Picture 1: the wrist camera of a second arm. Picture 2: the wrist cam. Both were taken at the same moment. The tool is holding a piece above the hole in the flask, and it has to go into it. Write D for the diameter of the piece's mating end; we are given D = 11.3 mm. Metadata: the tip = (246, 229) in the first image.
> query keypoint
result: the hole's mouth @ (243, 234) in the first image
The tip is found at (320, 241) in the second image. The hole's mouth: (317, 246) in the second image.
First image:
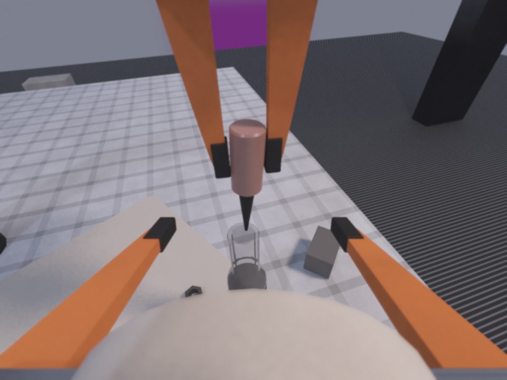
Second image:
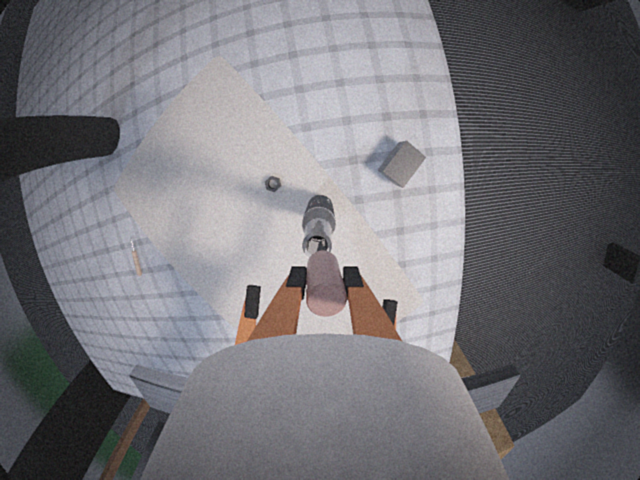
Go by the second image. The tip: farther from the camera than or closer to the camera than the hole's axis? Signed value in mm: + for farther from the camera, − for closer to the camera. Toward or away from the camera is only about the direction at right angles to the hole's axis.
-4
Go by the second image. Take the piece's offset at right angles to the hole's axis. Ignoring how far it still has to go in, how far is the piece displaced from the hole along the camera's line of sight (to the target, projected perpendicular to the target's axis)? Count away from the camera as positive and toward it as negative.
-4 mm
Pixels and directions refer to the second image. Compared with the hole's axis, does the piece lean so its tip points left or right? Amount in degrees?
3 deg left
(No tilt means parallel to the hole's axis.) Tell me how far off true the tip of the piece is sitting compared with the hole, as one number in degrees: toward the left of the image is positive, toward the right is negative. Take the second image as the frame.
3°
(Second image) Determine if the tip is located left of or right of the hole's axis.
right
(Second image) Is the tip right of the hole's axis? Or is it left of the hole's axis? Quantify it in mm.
2 mm right
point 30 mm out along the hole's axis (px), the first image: (240, 204)
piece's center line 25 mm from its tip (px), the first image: (246, 205)
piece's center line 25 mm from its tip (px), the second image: (321, 254)
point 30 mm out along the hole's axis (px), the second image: (315, 262)
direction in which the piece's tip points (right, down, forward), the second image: [-0.05, -0.33, 0.94]
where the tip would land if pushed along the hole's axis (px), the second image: (320, 241)
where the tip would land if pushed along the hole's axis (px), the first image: (246, 230)
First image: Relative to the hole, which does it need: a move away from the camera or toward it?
toward
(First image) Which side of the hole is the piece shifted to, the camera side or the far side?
The far side, 4 mm.
